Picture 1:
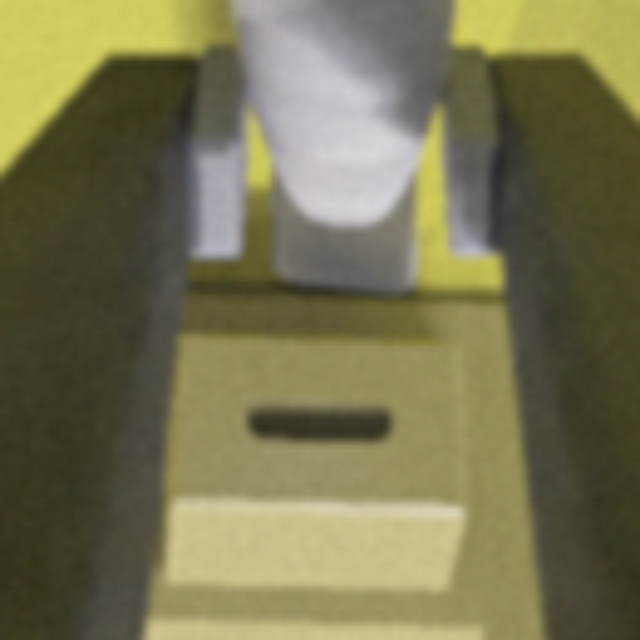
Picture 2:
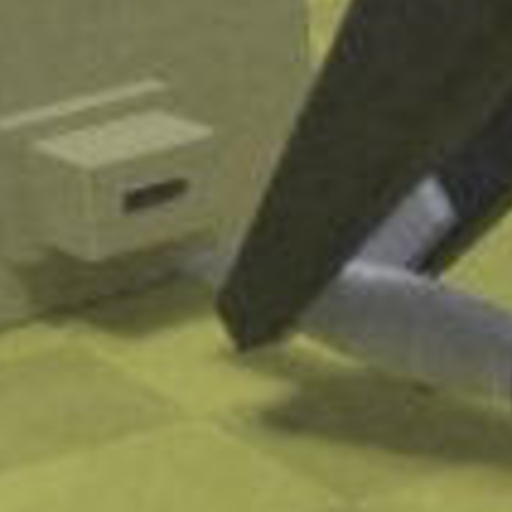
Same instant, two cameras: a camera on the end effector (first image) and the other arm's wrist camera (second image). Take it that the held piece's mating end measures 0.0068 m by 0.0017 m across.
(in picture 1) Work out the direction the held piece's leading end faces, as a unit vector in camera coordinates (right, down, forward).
[0.00, 0.50, 0.87]

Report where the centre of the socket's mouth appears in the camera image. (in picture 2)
[156, 196]

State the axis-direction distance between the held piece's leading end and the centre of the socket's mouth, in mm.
8.7 mm

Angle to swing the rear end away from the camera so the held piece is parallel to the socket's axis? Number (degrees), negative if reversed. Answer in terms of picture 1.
1

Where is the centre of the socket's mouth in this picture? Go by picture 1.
[319, 421]

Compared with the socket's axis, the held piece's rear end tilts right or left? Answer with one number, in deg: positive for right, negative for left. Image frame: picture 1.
-4

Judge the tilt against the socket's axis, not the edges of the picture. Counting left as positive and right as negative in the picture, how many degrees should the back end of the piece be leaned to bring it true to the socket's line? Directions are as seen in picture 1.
-4°

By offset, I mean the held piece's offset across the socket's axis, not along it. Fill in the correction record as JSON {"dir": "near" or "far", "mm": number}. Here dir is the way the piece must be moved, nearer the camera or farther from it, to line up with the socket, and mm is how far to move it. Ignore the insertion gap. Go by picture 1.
{"dir": "near", "mm": 4.2}

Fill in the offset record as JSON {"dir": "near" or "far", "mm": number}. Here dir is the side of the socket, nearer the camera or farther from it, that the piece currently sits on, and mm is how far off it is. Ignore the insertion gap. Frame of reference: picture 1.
{"dir": "far", "mm": 4.2}

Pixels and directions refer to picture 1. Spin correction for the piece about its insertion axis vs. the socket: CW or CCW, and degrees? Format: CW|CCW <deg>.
CCW 8

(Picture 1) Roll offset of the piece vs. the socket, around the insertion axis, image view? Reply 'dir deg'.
cw 8

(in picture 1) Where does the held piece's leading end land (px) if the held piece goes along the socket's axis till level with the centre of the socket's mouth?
[332, 345]

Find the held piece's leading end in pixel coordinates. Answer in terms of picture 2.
[204, 259]

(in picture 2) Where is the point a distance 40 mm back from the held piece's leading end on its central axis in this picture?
[493, 353]

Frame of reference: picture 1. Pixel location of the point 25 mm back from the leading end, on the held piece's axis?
[344, 21]

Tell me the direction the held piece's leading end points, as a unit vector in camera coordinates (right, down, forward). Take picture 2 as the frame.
[-0.59, -0.30, 0.75]

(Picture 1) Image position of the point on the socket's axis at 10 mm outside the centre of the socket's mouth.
[333, 339]

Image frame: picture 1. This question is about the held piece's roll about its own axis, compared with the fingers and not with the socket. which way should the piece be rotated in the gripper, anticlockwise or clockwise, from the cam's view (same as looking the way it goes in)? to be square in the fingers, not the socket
anticlockwise

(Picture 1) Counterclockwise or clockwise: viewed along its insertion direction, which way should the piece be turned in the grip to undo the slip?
It should be turned counterclockwise in the grip.

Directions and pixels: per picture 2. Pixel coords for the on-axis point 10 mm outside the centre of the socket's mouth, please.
[212, 217]

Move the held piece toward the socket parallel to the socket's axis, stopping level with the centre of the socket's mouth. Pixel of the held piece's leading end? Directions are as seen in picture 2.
[155, 240]

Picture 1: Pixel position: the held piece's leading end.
[344, 272]

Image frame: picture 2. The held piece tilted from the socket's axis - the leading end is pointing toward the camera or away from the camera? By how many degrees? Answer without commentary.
Toward, 3°

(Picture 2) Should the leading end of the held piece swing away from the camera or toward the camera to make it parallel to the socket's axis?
Away
